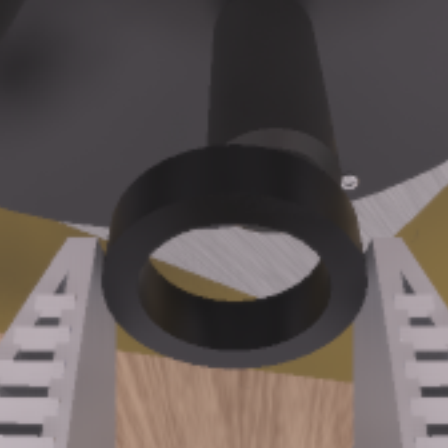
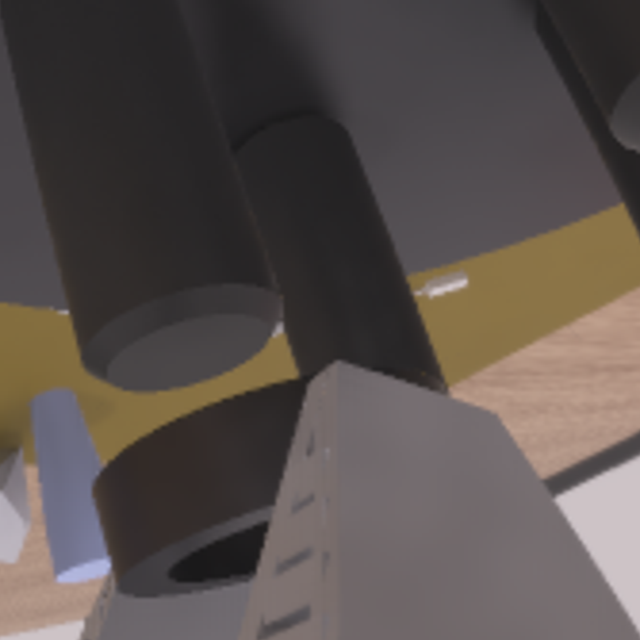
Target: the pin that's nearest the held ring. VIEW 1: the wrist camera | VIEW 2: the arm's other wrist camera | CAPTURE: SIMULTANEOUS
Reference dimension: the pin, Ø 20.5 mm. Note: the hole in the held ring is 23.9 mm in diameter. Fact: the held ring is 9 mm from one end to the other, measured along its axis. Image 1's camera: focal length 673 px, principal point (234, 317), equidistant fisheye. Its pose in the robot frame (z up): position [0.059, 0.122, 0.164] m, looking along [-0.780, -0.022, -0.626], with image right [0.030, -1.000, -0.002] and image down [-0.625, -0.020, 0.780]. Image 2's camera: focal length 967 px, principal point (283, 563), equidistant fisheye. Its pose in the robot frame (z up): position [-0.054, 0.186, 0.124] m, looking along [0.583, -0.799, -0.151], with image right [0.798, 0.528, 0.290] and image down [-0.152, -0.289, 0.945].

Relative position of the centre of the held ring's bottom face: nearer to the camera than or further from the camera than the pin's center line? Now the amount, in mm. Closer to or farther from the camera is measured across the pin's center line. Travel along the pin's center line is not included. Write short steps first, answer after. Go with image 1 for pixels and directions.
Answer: Image 1: leading end at (234, 242), pin at (274, 193)
Image 2: leading end at (269, 446), pin at (189, 355)
Let g be the gap along the axis, d the offset away from image 1's camera, and s the offset to the right in image 1
s ≈ -5.7 mm
In image 1 it looks 6.3 mm out along the axis: 0.65 g + 0.76 d + 0.03 s = 6.3
In image 2 it looks 9.8 mm out along the axis: 0.93 g - 0.19 d + 0.33 s = 9.8
Solving: g = 12.2 mm, d = -1.9 mm
Answer: nearer, 1.9 mm
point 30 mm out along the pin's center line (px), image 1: (283, 361)
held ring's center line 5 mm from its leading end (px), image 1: (234, 270)
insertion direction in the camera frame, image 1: [0.00, -0.78, 0.63]
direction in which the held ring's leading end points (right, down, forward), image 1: [0.00, -0.78, 0.62]
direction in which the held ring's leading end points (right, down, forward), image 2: [-0.29, -0.95, 0.15]
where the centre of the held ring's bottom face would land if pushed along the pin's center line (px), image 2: (232, 326)
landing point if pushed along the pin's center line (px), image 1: (234, 183)
